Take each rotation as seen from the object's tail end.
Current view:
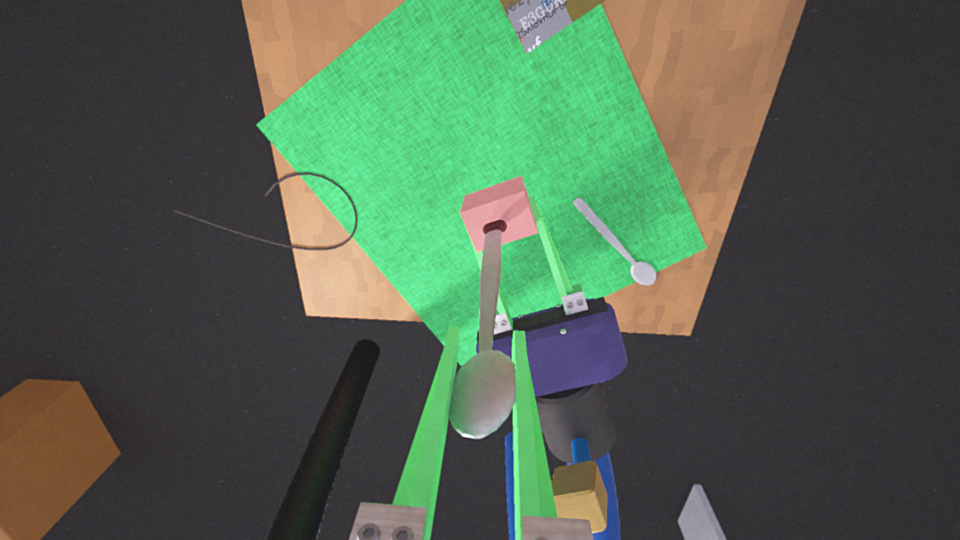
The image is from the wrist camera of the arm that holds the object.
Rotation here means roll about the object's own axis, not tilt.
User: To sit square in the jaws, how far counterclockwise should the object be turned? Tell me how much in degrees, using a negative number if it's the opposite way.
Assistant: -22.9
